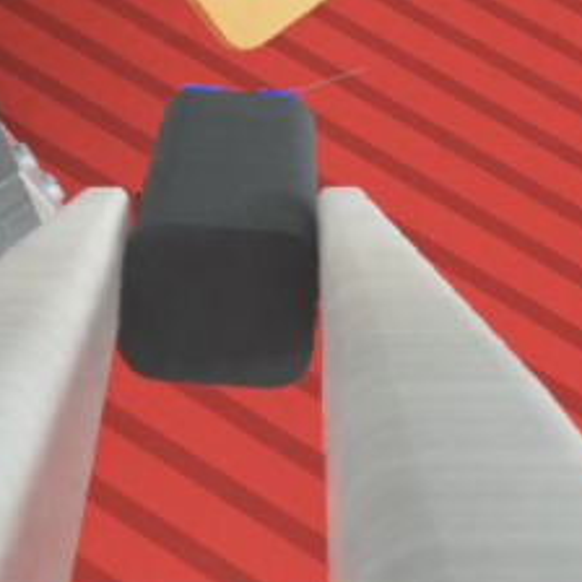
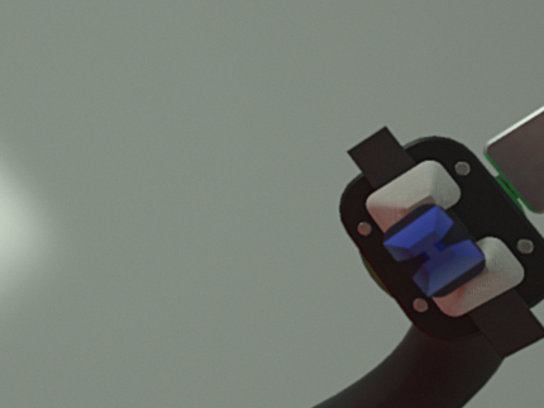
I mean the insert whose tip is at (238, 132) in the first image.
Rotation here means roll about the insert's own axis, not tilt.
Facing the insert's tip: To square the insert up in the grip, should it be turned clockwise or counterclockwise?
clockwise

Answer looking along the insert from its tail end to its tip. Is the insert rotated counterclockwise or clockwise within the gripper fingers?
clockwise
